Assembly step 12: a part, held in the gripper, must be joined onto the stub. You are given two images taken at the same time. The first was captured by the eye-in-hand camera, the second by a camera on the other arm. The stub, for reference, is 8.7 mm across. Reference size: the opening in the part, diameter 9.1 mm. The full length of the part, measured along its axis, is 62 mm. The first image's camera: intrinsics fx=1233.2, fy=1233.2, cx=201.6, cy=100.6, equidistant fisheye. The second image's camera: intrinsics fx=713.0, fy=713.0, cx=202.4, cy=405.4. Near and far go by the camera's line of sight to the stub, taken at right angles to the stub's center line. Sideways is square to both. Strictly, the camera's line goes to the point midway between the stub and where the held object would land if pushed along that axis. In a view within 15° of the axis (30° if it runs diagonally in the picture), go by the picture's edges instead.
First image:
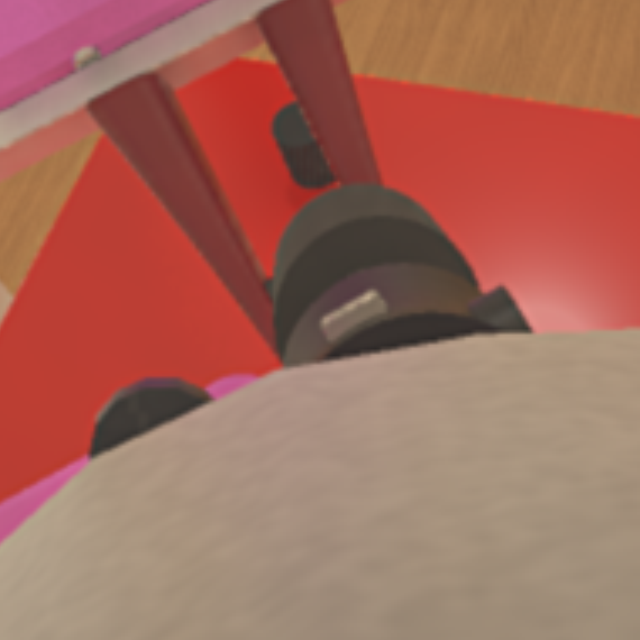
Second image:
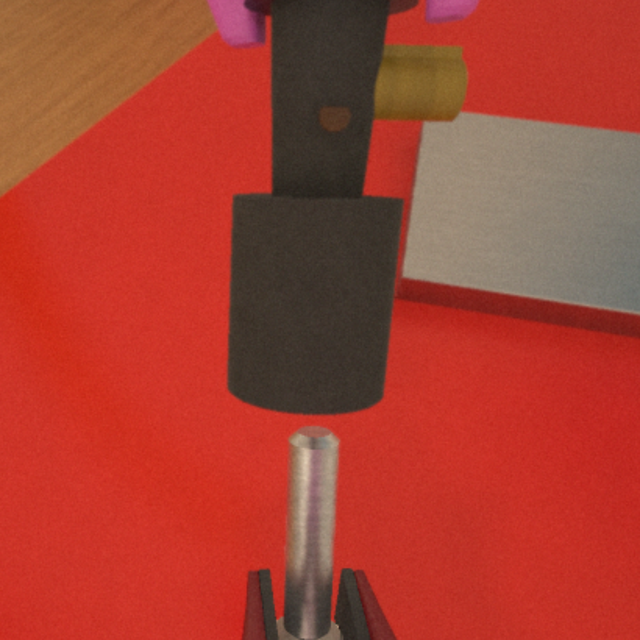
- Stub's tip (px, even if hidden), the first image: (389, 419)
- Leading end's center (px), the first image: (361, 270)
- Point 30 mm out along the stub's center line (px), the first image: (423, 504)
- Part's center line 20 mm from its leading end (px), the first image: (375, 309)
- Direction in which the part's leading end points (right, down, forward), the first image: [0.06, -0.06, 1.00]
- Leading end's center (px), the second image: (304, 389)
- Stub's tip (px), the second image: (314, 431)
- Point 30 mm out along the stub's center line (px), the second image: (321, 250)
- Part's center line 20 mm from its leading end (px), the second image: (314, 234)
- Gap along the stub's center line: 14.4 mm
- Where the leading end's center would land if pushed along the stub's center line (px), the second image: (300, 489)
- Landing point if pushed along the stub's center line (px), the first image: (349, 248)

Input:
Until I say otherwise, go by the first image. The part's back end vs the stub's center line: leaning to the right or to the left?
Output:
Left

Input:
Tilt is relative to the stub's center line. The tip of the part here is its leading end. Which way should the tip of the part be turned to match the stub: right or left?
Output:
Left

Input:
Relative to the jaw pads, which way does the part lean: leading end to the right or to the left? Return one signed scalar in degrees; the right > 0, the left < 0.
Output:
+4

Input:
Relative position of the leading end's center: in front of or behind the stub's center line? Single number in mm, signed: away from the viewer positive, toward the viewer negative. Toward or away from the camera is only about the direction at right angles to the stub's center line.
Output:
-23.2
